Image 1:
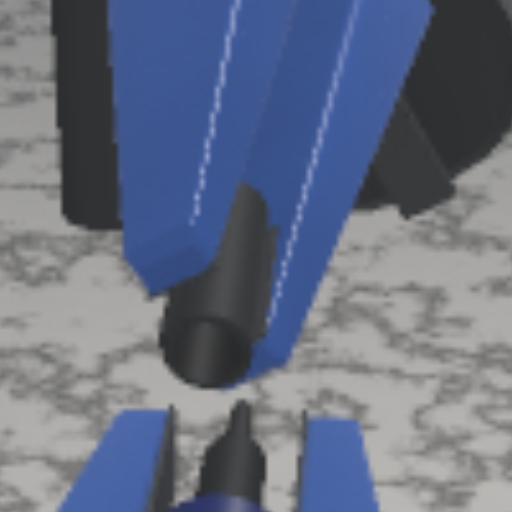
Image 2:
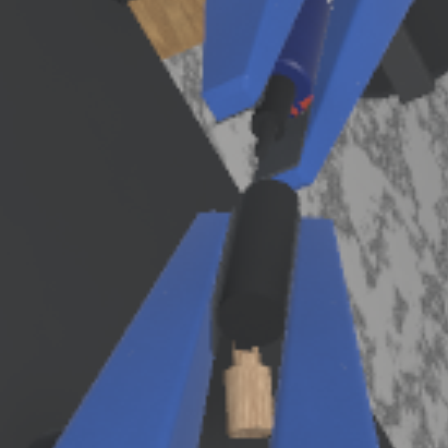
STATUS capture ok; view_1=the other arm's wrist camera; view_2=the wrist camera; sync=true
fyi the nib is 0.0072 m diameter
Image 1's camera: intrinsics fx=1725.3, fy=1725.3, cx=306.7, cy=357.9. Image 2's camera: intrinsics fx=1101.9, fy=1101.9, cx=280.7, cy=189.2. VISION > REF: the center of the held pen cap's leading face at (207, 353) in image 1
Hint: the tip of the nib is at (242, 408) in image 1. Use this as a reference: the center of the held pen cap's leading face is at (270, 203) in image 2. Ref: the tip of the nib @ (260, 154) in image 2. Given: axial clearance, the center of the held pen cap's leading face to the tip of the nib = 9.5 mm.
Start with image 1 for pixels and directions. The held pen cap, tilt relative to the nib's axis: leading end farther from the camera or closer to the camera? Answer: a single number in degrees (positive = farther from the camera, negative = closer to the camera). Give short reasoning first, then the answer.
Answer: Leading end at (207, 353)
30 mm back along its center line: (228, 220)
If it were straight, that would be at (230, 229)
The difference has a component of 8.9 px closer to the camera
At about 7.12 px/mm, that's 8.9 / 7.12 = 1.2 mm
Its tail end leans asin(1.2 / 30) = 2° that way, so its leading end points farther from the camera
So: 2
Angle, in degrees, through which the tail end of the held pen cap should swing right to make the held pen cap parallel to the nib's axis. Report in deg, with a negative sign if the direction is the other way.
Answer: 1
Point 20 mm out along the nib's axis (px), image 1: (256, 314)
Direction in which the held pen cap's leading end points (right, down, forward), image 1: [-0.04, 0.56, -0.83]
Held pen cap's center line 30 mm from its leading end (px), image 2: (252, 313)
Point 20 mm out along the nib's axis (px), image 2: (243, 218)
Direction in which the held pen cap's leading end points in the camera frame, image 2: [0.08, -0.53, 0.85]
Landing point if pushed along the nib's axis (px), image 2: (277, 173)
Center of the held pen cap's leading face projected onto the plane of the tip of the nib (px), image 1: (198, 400)
